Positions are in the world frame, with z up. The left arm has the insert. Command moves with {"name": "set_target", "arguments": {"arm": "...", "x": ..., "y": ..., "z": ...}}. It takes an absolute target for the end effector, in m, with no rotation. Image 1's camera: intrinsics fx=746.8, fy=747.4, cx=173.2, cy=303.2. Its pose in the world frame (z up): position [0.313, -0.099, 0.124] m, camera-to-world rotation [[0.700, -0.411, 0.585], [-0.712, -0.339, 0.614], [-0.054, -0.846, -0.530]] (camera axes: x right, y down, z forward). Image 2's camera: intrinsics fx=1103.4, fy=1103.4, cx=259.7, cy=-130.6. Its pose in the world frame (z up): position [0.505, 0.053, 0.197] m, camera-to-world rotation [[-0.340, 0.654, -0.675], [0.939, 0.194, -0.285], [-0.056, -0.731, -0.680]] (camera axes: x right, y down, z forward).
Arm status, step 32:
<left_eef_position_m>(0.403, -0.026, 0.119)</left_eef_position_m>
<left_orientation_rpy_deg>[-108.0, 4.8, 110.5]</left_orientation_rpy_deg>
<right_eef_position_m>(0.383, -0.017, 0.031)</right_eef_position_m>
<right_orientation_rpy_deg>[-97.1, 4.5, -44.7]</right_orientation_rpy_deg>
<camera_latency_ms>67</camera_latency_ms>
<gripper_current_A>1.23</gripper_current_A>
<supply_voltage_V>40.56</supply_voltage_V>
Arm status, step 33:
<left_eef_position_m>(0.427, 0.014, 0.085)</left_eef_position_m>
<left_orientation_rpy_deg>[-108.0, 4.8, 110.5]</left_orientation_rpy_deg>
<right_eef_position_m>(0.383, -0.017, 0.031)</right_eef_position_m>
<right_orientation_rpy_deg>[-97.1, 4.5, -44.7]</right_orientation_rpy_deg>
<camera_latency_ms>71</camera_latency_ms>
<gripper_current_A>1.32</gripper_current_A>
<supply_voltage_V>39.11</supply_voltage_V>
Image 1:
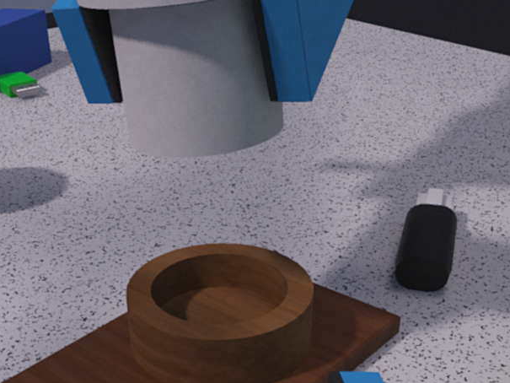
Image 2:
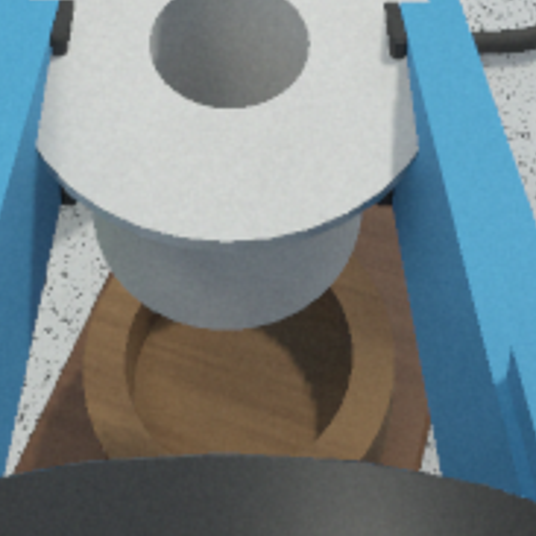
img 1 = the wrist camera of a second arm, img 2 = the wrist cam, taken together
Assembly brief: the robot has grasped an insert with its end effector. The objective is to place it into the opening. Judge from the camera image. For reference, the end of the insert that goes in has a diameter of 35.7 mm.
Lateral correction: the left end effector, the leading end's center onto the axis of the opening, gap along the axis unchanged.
{"name": "set_target", "arguments": {"arm": "left", "x": 0.429, "y": 0.013, "z": 0.085}}
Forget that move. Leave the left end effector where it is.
{"name": "set_target", "arguments": {"arm": "left", "x": 0.427, "y": 0.014, "z": 0.085}}
